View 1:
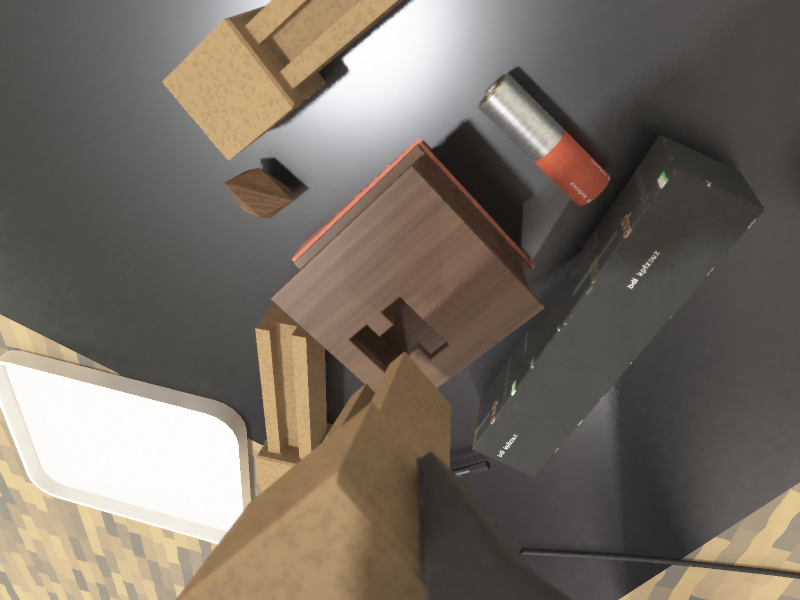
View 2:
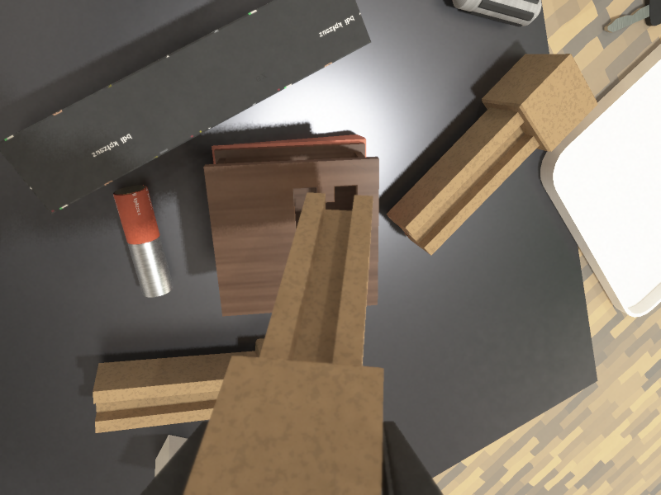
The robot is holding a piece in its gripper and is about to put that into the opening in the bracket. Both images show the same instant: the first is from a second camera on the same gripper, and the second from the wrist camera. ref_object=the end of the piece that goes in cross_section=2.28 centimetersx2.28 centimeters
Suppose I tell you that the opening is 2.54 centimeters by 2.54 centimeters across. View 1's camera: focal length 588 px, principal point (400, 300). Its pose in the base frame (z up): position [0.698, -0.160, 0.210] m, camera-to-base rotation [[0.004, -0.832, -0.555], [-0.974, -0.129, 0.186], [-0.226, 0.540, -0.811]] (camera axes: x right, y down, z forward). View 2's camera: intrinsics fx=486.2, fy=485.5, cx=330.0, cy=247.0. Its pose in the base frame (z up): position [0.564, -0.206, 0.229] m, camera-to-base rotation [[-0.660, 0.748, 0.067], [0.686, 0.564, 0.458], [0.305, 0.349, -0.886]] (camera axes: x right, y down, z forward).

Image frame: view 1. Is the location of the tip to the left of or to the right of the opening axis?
Right
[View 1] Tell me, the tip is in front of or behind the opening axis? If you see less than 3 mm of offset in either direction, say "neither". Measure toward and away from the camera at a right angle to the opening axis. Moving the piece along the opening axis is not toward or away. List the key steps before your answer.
View 1: tip at (401, 400), opening at (398, 342)
View 2: tip at (339, 222), opening at (326, 217)
Let g be the gap along the axis, d the offset away from view 1's camera, and s the offset to the right in view 1
s ≈ 3.7 mm
In view 1 it looks 18.2 mm out along the axis: 0.5 g + 0.87 d - 0.02 s = 18.2
In view 2 it looks 3.0 mm out along the axis: 0.33 g - 0.39 d - 0.86 s = 3.0
Solving: g = 25.9 mm, d = 6.1 mm
Answer: Behind
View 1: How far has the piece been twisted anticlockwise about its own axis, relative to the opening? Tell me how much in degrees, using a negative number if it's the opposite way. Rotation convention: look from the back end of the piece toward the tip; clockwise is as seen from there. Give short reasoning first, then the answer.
Across its tip, its midline runs from (378, 373) to (424, 426)
Matched to the opening, that would run from (377, 374) to (424, 426)
So it's rolled about 2° clockwise
Answer: -2
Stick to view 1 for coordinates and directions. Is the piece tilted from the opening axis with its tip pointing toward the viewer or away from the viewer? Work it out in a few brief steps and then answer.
If it were straight, the piece would be seen about 35° from end-on
It's seen about 17° from end-on
Its back end leans 35 - 17 = 18° toward the viewer, so its tip points away from the viewer
Answer: Away
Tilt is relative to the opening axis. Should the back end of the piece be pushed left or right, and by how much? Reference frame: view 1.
Right, 3°
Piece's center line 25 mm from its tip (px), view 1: (393, 425)
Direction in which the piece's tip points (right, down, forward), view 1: [0.09, -0.11, 0.99]
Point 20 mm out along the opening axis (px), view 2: (331, 233)
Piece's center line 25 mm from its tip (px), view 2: (332, 265)
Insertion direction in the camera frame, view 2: [-0.10, -0.37, 0.92]
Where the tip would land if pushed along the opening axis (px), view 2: (331, 201)
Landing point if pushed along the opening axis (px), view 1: (406, 358)
